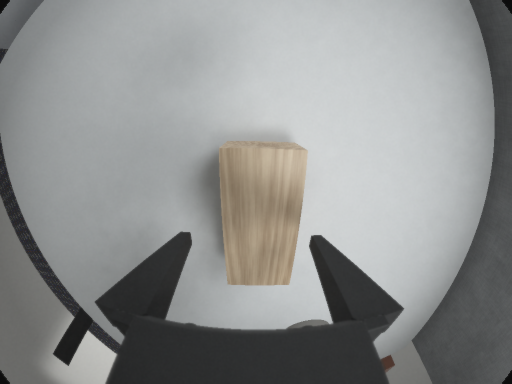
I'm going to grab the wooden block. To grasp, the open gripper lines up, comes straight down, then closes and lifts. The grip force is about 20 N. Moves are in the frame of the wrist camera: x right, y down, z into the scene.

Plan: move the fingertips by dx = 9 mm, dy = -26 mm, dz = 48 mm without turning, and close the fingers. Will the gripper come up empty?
No.

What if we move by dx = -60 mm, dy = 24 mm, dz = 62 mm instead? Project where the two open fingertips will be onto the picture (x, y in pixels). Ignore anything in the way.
(159, 242) and (232, 248)

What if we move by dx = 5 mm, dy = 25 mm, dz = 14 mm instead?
(205, 264) and (310, 266)

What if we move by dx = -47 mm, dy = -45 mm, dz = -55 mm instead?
(78, 164) and (228, 160)

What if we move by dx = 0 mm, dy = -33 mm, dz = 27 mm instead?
(201, 189) and (301, 192)
